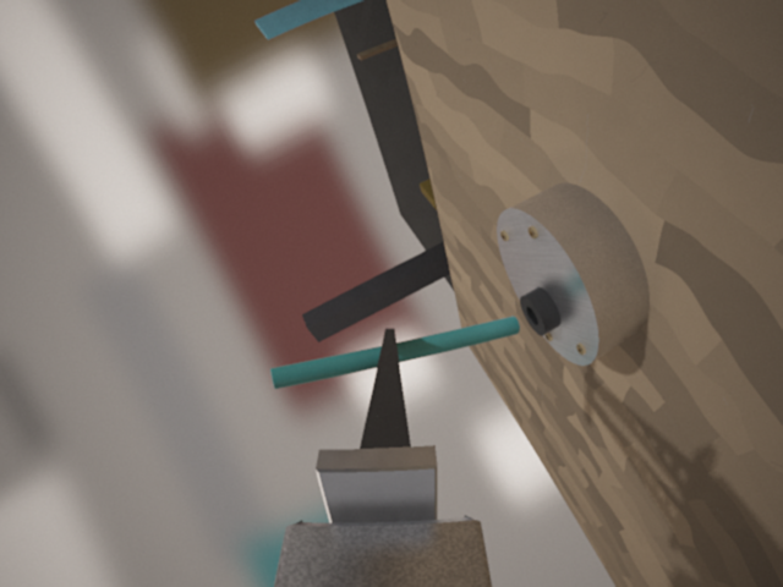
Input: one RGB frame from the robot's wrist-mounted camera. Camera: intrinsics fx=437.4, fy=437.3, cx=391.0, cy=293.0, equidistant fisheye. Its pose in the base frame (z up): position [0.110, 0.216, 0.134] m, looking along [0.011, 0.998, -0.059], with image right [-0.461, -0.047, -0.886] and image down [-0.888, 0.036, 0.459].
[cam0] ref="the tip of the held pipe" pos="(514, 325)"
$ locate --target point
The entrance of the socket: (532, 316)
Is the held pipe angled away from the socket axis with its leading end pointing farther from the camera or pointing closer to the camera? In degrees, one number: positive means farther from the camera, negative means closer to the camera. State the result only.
14.5
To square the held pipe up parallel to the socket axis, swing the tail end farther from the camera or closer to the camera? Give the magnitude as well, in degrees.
farther, 14.5 degrees
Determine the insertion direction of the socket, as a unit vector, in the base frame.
[0.00, 0.00, -1.00]
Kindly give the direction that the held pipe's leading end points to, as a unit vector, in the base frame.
[-0.28, 0.19, -0.94]
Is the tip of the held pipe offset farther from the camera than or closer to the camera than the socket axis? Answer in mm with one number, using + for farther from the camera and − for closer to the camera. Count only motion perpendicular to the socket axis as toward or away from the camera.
7
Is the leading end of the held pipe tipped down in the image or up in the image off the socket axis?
down
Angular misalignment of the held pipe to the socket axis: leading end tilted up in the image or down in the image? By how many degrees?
down, 13.6 degrees
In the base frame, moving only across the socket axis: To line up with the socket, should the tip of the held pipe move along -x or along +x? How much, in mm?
+x, 1 mm
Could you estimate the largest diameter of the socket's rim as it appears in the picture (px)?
20 px
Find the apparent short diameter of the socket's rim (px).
6 px
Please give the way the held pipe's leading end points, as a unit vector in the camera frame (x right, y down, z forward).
[0.95, -0.18, 0.25]
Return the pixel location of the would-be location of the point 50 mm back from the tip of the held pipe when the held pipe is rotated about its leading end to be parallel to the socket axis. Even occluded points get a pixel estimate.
(421, 376)
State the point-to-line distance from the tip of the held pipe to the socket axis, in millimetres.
7 mm
